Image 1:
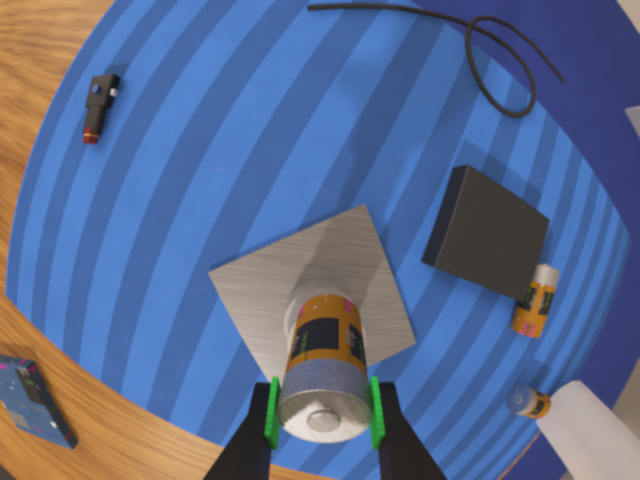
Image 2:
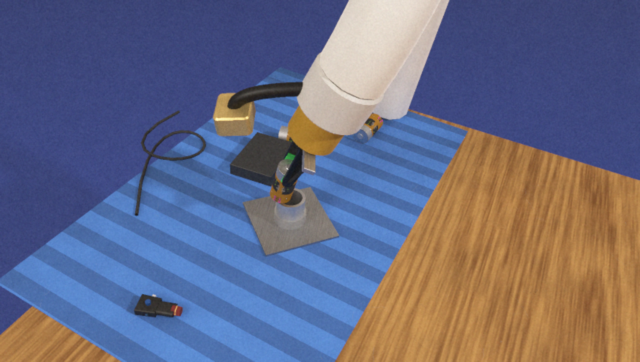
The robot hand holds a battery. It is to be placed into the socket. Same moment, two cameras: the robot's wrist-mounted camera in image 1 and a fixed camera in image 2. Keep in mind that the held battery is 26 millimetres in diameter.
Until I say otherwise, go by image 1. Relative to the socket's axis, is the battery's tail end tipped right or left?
left

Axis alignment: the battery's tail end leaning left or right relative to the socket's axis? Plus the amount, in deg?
left, 11.1 deg

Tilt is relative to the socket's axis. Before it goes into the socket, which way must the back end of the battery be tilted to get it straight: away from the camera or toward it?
The back end must be tilted 8.6° toward the camera.

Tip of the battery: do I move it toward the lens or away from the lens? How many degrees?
Away from the lens, 8.6°

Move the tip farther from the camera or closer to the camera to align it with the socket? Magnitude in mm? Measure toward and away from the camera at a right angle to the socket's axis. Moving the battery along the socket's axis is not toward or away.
farther, 12 mm
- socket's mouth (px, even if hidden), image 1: (327, 343)
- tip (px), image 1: (329, 320)
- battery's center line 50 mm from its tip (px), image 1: (323, 420)
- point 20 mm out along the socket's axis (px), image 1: (333, 368)
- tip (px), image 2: (280, 194)
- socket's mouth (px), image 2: (290, 197)
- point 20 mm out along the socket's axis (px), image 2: (291, 184)
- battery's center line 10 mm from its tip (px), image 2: (282, 189)
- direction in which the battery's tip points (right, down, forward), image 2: [-0.26, 0.62, 0.74]
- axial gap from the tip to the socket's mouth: 3 mm
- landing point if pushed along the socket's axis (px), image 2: (280, 196)
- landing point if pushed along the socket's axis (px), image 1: (328, 318)

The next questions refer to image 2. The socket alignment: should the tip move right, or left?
right

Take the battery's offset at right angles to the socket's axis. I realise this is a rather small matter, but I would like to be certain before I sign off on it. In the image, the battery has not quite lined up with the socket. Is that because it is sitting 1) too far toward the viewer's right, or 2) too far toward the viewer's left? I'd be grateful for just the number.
2
